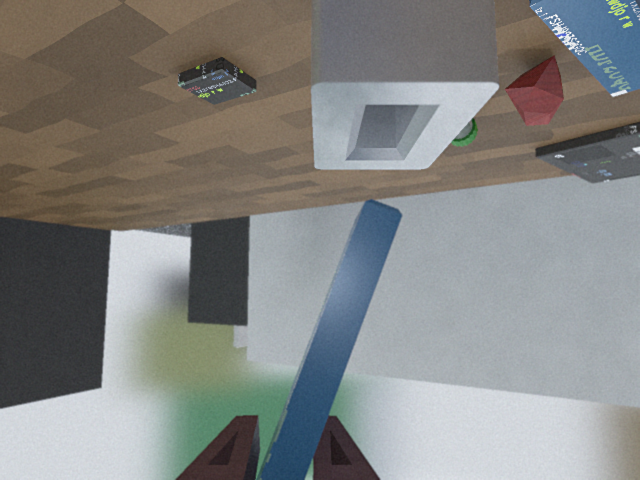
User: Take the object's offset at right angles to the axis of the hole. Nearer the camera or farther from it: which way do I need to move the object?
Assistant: Nearer the camera.

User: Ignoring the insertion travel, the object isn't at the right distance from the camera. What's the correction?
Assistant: Bring it closer to the camera.

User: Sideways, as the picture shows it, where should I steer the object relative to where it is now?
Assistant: Further right

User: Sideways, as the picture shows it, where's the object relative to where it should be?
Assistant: Too far left

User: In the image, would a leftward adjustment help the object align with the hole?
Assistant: No

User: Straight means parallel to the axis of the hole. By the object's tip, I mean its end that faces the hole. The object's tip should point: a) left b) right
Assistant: a

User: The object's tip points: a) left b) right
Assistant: b
